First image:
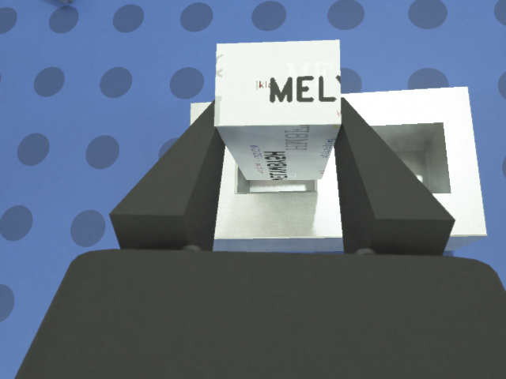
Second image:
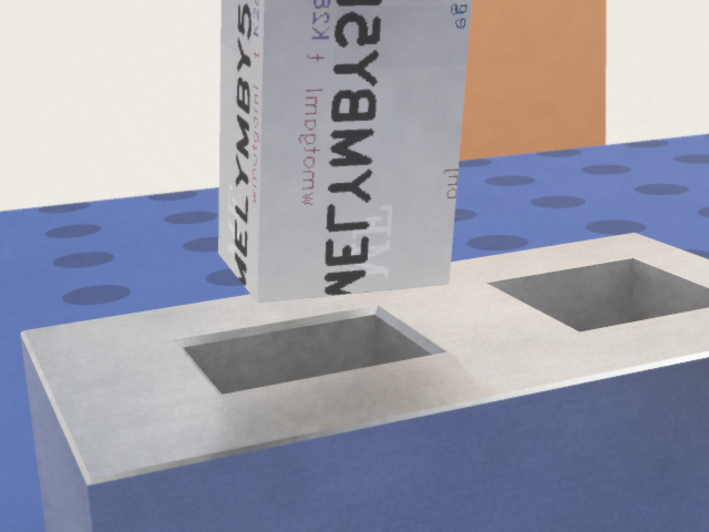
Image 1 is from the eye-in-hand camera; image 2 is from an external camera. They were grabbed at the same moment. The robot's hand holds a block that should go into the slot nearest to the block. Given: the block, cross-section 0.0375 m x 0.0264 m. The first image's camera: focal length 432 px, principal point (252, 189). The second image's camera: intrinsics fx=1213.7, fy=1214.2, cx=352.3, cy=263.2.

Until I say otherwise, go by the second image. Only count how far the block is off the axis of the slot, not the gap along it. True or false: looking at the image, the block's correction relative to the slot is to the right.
False

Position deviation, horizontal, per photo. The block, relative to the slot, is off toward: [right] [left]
Right

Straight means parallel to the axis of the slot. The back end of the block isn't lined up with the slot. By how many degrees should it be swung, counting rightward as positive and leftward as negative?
-5°

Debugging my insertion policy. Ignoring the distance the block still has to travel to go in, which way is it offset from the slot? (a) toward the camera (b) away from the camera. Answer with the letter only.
b

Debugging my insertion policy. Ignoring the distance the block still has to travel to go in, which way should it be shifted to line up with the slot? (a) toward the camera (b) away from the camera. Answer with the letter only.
a

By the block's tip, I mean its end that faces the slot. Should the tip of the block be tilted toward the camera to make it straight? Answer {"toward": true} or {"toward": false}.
{"toward": true}

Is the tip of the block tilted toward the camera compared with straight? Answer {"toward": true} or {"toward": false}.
{"toward": false}

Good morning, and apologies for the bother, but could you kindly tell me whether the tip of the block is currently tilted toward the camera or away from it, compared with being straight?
Away
